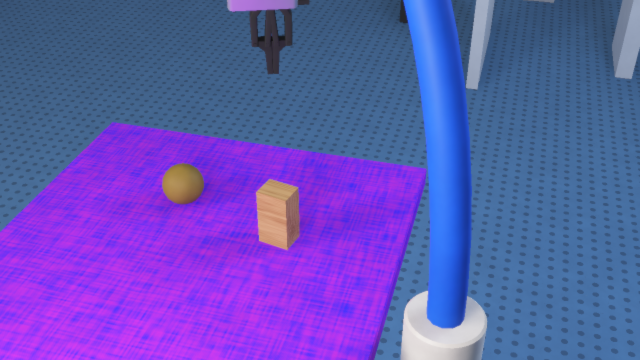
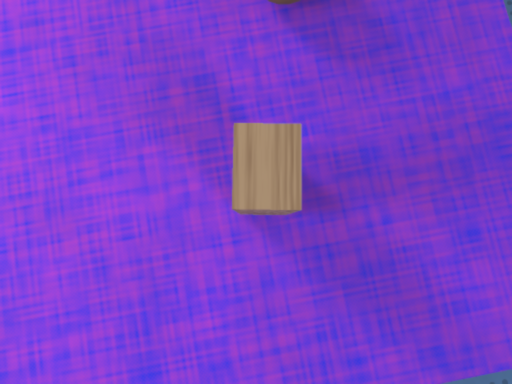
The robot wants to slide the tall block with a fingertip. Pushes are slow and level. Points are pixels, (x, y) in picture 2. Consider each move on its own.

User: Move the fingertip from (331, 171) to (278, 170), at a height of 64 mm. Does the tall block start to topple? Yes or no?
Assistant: Yes

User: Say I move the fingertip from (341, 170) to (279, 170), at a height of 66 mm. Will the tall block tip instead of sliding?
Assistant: Yes

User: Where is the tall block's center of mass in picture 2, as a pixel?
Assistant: (264, 178)

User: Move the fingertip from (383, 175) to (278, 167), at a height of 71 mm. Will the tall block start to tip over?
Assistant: Yes.

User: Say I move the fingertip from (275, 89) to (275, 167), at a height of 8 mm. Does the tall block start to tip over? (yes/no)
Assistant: no
